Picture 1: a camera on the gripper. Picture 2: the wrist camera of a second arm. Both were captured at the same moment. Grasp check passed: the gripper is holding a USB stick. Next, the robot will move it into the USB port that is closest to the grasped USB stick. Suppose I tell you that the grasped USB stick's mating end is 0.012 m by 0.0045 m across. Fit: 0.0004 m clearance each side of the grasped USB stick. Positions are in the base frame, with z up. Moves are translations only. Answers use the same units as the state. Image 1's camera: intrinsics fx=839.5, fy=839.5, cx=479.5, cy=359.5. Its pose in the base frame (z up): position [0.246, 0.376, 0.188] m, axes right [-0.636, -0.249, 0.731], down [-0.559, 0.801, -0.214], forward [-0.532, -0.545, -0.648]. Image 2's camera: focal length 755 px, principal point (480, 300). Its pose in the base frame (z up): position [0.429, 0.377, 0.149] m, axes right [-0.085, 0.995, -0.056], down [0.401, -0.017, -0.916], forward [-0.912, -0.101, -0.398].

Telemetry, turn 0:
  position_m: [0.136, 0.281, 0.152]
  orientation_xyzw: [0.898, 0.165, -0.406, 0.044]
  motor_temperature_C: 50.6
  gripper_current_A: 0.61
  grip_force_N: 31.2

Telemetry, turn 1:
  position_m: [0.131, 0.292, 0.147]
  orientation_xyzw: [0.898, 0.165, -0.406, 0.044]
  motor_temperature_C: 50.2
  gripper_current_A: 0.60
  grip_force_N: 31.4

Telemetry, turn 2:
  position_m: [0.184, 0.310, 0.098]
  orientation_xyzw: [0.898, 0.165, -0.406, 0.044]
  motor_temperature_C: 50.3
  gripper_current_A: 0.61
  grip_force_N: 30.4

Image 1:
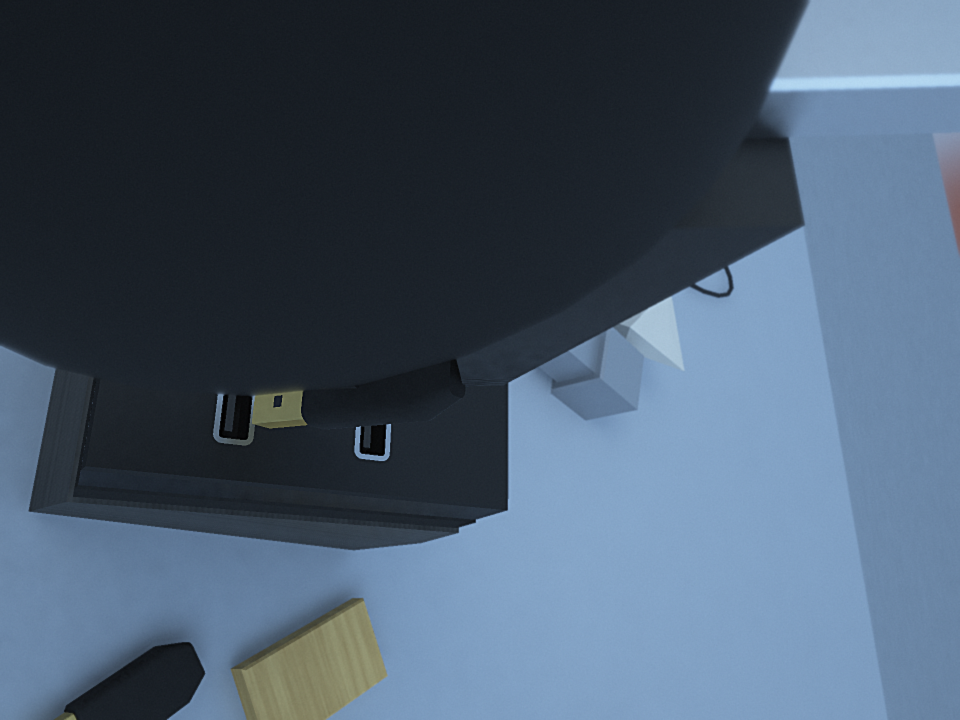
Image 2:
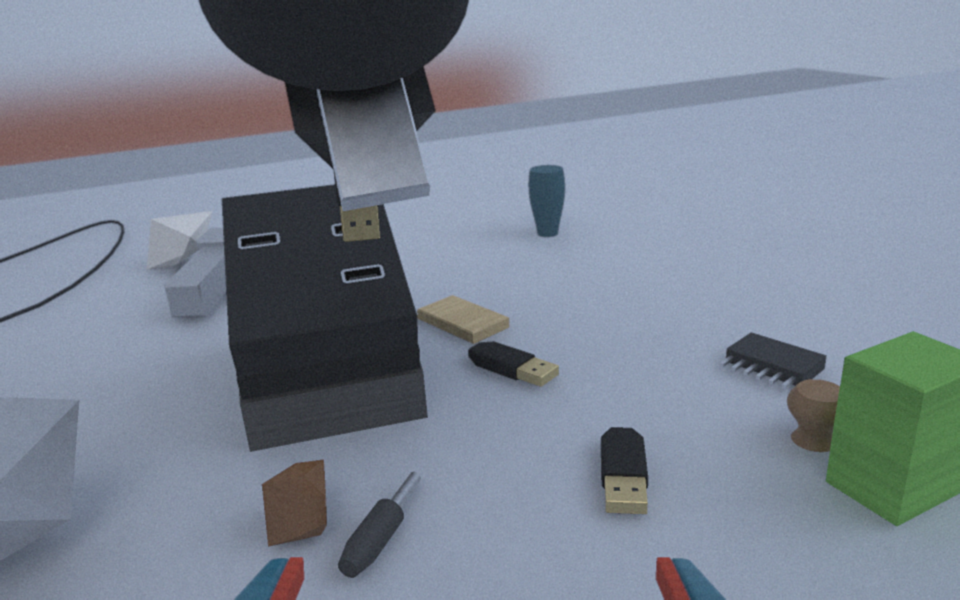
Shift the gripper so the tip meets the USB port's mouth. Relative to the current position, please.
[-0.002, -0.002, -0.013]
